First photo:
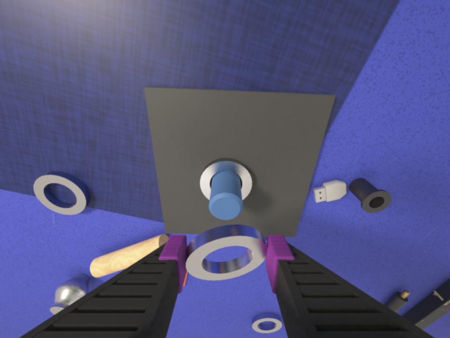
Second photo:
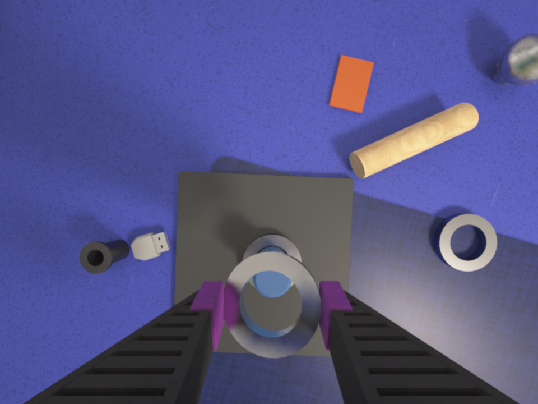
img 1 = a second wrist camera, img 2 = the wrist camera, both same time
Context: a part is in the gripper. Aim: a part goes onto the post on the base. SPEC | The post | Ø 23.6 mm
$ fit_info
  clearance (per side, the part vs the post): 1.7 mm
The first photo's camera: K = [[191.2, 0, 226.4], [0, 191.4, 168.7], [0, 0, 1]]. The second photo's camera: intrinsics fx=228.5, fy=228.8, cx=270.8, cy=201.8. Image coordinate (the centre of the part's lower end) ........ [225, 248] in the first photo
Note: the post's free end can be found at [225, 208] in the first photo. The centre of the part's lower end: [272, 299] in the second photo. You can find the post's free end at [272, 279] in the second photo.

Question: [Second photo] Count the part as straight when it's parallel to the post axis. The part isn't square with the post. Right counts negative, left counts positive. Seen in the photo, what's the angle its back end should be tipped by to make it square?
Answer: -10°

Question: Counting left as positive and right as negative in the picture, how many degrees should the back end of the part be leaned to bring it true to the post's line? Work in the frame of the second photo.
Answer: -10°

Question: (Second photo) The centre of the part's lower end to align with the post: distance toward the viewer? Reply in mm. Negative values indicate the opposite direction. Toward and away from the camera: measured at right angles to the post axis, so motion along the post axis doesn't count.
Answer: -2.0

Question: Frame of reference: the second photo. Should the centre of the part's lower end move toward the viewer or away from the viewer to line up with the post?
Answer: away

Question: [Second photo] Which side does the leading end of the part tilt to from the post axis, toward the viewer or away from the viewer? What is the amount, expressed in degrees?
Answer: away, 10°

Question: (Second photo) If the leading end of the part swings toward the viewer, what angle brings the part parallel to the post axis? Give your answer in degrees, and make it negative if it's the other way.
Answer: 10
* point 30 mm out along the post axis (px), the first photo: [225, 244]
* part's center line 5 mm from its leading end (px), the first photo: [227, 257]
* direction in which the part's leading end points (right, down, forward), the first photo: [-0.17, -0.60, 0.78]
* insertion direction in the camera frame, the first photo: [0.00, -0.47, 0.88]
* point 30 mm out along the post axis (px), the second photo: [272, 302]
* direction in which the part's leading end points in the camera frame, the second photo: [0.17, 0.15, 0.97]
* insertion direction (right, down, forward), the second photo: [0.00, -0.02, 1.00]
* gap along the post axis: 31.0 mm
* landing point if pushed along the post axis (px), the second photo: [272, 275]
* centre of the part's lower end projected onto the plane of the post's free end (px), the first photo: [226, 211]

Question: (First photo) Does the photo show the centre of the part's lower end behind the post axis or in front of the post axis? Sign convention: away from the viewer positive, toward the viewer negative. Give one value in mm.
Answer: 2.0
